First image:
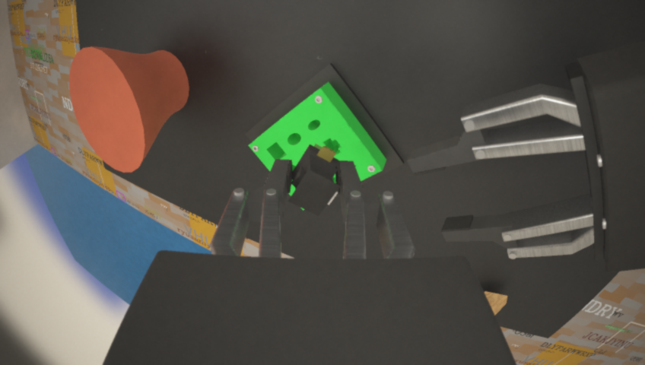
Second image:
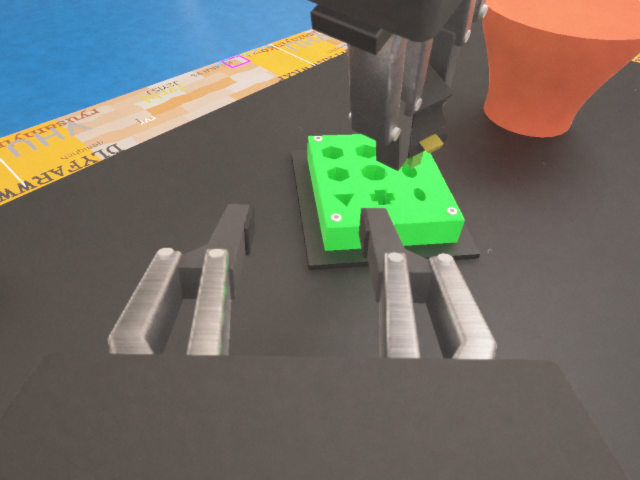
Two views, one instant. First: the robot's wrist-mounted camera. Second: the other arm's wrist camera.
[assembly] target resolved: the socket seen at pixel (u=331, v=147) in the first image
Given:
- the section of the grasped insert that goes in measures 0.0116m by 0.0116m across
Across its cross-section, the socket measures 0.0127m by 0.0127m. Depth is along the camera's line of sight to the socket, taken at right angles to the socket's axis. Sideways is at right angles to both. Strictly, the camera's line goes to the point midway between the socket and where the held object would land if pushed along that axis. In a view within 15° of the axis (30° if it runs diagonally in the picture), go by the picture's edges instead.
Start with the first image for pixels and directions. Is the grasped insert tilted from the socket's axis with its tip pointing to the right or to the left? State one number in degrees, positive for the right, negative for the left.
-15

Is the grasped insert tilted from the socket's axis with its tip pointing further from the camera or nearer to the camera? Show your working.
Tip at x=314, y=152
30 mm back along its center line: x=314, y=174
If it were straight, that would be at x=294, y=176
The difference has a component of 10.8 px nearer to the camera
At about 1.38 px/mm, that's 10.8 / 1.38 = 7.8 mm
Its rear end leans asin(7.8 / 30) = 15° that way, so its tip points further from the camera
=> further

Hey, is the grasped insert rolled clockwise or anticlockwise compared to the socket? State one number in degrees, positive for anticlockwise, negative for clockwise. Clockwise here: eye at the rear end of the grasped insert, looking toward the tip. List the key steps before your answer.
Across its tip, its midline runs from x=307, y=148 to x=322, y=156
Matched to the socket, that would run from x=308, y=146 to x=320, y=158
So it's rolled about 19° anticlockwise
=> +19

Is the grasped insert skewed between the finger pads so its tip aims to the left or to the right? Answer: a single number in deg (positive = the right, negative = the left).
0

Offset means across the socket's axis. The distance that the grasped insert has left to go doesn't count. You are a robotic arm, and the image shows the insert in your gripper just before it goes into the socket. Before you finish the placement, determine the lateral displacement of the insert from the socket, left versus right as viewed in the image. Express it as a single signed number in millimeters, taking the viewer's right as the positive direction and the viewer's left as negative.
-7.2 mm

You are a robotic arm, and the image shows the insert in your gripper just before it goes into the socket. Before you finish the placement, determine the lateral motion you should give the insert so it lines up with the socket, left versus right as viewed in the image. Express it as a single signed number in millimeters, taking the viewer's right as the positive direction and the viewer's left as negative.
+7.2 mm

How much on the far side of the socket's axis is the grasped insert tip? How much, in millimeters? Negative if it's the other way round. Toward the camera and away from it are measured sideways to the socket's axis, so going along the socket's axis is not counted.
-6.9

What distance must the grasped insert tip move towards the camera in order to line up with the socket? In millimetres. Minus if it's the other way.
-6.9

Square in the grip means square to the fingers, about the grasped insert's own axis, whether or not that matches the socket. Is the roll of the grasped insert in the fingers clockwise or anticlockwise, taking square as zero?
clockwise
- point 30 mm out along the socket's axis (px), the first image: x=316, y=168
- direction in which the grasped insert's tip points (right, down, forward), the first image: [-0.01, -0.50, 0.87]
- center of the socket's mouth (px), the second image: x=382, y=196
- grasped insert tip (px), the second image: x=409, y=158
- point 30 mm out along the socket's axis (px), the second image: x=390, y=148
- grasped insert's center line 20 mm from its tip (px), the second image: x=413, y=132
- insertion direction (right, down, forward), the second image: [-0.04, 0.71, 0.70]
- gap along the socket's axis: 27.0 mm
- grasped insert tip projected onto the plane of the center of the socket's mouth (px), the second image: x=400, y=200
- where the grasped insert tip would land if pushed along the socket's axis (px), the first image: x=328, y=135

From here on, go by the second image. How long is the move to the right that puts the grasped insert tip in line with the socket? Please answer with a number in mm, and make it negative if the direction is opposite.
-9.9

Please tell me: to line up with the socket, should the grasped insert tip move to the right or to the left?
left
